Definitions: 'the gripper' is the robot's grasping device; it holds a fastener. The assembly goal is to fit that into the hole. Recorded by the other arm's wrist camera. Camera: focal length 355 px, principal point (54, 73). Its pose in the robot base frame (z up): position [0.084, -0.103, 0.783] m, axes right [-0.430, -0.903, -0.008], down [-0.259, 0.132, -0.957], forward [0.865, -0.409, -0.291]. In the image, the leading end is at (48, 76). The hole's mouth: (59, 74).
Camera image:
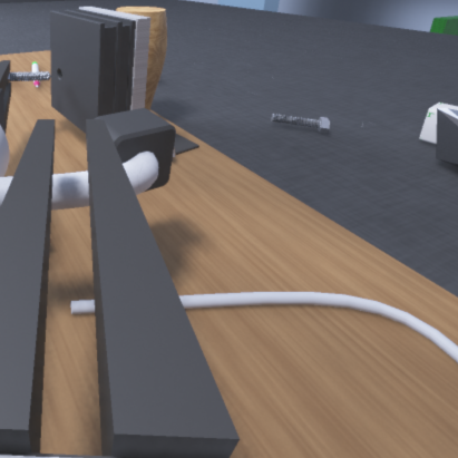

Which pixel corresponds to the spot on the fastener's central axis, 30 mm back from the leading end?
(16, 76)
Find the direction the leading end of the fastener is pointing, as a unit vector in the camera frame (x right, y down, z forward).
[0.89, 0.00, 0.45]
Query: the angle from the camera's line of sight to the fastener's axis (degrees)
64°
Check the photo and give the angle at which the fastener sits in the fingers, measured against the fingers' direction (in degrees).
59°
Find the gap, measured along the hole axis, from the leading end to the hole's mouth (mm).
11 mm
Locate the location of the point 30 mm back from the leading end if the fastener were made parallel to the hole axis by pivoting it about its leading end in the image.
(15, 81)
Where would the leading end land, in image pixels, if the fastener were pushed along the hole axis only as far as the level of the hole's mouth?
(59, 74)
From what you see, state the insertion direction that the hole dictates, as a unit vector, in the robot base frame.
[0.00, -1.00, 0.00]
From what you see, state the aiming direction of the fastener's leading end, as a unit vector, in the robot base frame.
[0.01, -0.99, -0.14]
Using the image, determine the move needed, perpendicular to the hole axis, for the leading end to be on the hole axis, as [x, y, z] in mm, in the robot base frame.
[0.3, 0.0, 0.6]
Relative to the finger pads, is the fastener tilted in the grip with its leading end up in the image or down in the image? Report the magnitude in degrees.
Down, 8°
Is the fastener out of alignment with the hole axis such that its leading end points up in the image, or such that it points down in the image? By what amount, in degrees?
Down, 7°
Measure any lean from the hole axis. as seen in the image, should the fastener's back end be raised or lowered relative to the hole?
it should be lowered.
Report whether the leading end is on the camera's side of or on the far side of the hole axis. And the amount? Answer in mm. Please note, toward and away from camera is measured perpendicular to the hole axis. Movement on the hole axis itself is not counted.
Can't tell exactly from this view: probably between 6 mm to the camera's side and 5 mm to the far side. I'd look again from closer, or from another side.
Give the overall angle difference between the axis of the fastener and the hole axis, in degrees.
8°
